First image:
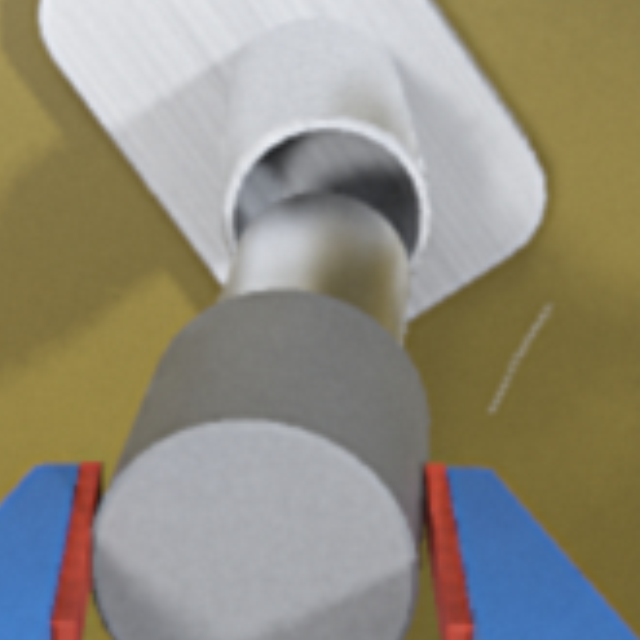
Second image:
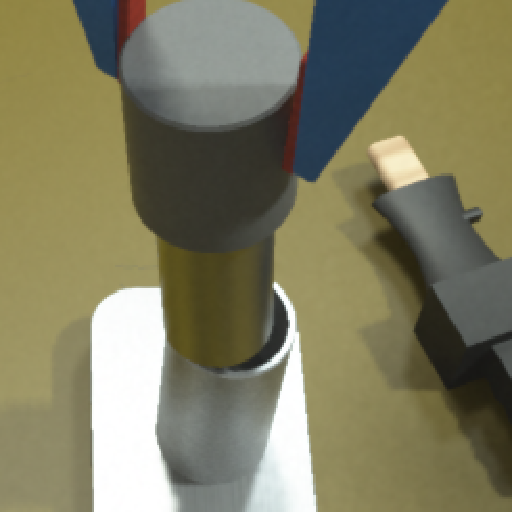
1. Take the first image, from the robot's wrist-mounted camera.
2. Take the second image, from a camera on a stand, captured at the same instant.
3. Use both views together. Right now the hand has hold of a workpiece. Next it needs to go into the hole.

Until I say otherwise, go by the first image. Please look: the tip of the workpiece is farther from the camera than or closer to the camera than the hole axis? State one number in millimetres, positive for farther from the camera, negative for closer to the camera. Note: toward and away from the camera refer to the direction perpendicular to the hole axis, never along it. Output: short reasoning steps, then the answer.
The first image: tip at (322, 270), hole at (327, 218)
The second image: tip at (217, 326), hole at (232, 319)
Let g be the gap along the axis, d the offset away from the first image's camera, and s the offset to the right in the first image
s ≈ -1.1 mm
In the first image it looks 5.1 mm out along the axis: 0.33 g + 0.95 d + 0.01 s = 5.1
In the second image it looks -1.5 mm out along the axis: 0.5 g - 0.84 d - 0.23 s = -1.5
Solving: g = 3.5 mm, d = 4.2 mm
So: 4.2
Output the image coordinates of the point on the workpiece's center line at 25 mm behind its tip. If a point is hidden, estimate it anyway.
(300, 365)
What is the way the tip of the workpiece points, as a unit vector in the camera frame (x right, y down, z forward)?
[0.11, -0.28, 0.95]
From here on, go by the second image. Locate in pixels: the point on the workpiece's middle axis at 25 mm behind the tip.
(214, 236)
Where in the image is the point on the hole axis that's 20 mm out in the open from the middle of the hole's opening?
(243, 257)
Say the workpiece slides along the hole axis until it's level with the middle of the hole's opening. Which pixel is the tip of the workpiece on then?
(215, 336)
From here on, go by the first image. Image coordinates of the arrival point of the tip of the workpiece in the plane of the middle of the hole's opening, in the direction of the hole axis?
(321, 258)
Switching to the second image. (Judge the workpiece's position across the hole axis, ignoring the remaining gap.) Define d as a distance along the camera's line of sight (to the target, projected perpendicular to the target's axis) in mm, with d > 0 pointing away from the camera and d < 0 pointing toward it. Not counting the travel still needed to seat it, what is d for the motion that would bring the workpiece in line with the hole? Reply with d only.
3.7
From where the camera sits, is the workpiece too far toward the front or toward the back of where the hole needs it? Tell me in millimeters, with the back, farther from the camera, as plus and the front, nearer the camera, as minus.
-3.7 mm
